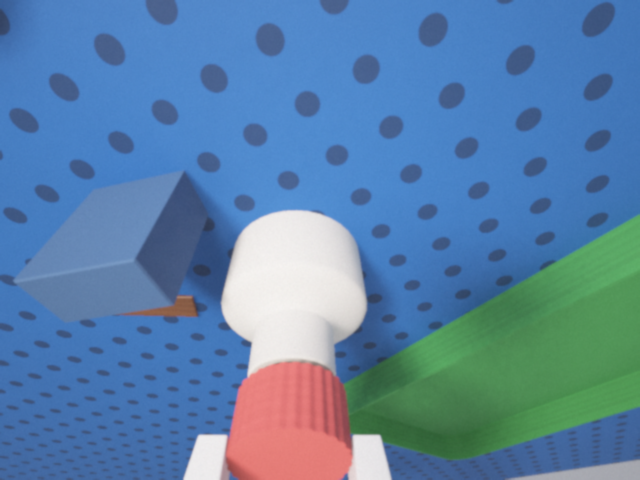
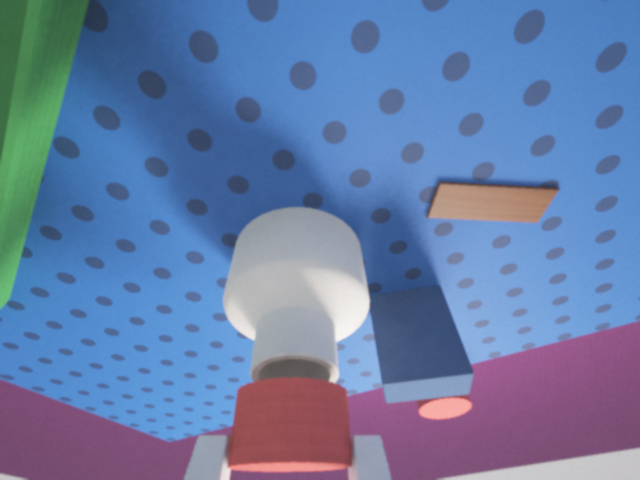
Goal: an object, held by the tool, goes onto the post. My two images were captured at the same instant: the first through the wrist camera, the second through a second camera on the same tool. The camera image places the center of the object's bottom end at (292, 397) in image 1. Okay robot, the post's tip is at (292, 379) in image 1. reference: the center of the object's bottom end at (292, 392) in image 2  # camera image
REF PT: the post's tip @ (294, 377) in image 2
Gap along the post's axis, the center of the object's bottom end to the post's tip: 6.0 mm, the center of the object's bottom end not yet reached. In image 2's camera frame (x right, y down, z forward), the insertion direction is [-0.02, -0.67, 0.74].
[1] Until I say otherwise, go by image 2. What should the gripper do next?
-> Tilt the object's back end 10° toward the camera, pivoting on its leading end. Move the object 1 mm away from the camera. Then slide it straight on.
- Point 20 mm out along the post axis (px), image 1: (289, 440)
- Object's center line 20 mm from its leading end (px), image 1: (290, 458)
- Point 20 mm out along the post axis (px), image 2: (292, 438)
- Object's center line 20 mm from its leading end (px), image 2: (290, 462)
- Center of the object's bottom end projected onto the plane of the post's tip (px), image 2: (293, 376)
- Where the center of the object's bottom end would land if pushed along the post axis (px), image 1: (293, 380)
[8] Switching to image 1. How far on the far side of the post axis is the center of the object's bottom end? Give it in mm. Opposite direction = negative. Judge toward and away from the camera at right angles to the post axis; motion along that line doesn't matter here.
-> 1
